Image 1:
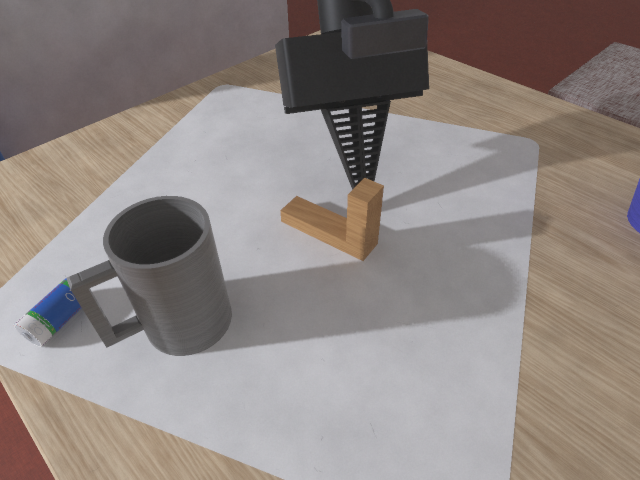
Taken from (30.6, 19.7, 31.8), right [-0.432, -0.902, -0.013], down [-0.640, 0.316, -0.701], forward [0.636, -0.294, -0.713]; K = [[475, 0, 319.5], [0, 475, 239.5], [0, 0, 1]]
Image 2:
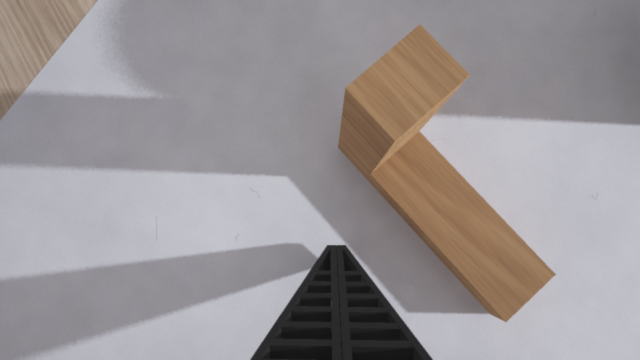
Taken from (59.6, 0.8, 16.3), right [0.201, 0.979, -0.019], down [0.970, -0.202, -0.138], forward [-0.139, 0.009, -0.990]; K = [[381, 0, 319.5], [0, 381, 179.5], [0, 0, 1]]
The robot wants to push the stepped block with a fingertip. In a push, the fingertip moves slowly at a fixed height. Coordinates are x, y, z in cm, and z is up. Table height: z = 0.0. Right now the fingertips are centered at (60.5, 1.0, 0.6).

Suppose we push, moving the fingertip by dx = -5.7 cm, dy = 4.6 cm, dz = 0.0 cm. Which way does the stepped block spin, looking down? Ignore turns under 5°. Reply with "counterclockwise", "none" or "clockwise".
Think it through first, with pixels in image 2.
The push goes from (336, 255) to (414, 100).
In image 2, it goes mostly up.
The center of mass is at (420, 171). Projected to the push's height, it's at (410, 178).
The push's line passes left of the center of mass.
Pushing up, left of the center of mass, turns it clockwise.
Answer: clockwise
